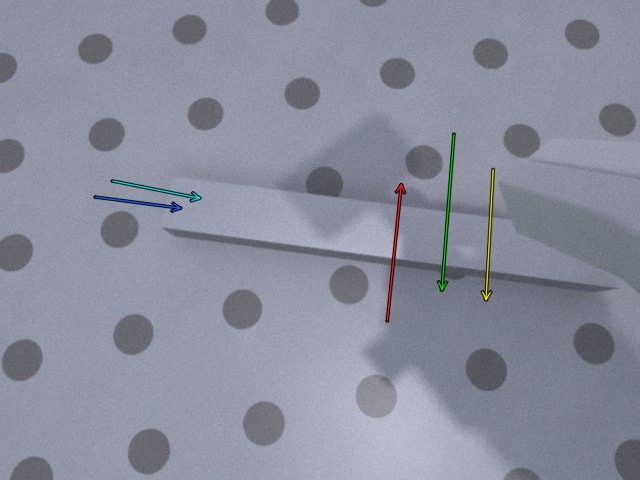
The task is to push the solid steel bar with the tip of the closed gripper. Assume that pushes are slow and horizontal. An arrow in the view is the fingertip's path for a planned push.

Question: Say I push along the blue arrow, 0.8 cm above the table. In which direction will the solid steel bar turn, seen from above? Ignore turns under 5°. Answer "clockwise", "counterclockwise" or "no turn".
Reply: no turn
